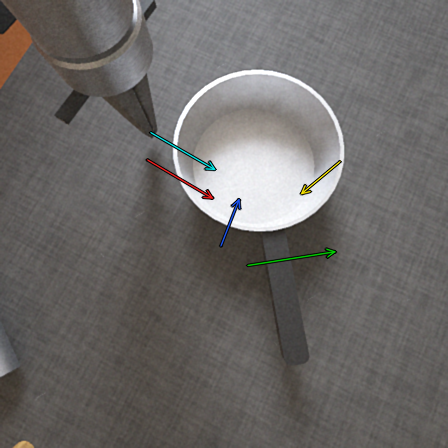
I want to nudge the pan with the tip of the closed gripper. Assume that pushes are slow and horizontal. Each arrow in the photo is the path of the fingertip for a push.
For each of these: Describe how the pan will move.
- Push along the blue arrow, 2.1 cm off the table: It slides along with almost no turn.
